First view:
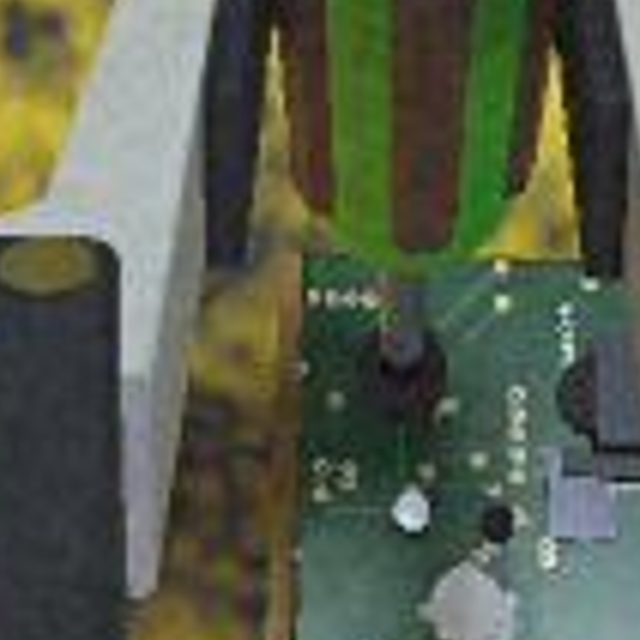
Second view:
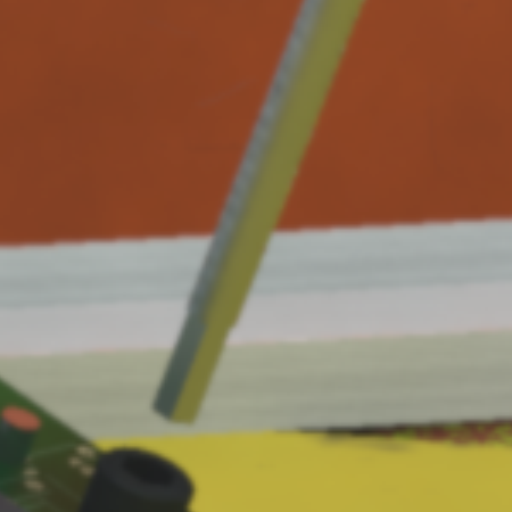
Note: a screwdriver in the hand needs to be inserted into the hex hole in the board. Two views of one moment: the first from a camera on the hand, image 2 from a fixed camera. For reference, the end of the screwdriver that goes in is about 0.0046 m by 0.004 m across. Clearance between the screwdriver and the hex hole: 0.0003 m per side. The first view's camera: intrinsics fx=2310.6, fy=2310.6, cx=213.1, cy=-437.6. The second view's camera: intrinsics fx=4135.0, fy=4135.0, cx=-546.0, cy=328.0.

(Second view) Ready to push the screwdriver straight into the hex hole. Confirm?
Yes. It's lined up and straight, so push it straight in.
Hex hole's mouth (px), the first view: [402, 363]
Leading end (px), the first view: [401, 344]
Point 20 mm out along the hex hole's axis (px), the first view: [403, 304]
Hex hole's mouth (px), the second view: [148, 471]
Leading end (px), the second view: [173, 413]
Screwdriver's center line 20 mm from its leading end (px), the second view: [250, 214]
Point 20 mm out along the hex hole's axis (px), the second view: [225, 275]
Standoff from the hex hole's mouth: 6.1 mm
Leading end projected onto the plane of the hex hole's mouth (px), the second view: [150, 471]
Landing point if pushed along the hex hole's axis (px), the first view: [401, 361]
